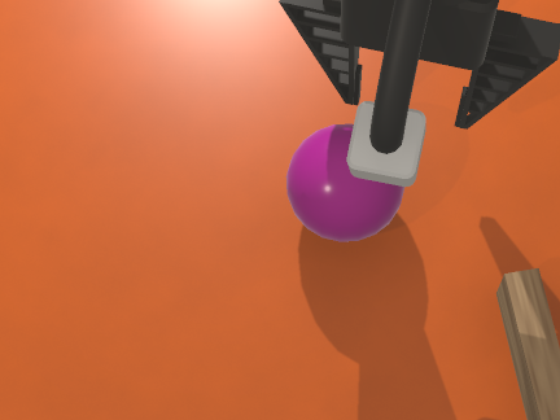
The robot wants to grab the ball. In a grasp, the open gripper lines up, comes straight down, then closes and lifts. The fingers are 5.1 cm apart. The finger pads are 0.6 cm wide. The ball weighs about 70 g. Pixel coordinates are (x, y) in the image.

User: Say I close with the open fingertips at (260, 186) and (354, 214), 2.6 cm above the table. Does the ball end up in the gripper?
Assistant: No.
